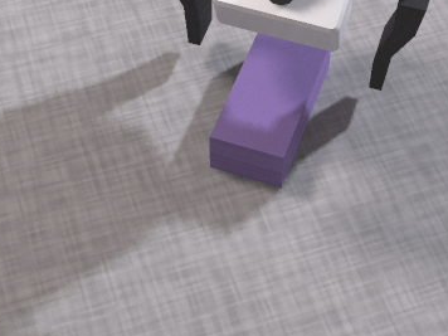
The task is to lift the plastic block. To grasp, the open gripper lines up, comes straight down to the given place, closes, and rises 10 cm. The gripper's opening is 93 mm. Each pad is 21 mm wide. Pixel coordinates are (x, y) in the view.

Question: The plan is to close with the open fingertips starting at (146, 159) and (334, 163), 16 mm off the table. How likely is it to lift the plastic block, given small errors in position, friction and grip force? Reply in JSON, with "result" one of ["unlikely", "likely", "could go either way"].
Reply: {"result": "could go either way"}
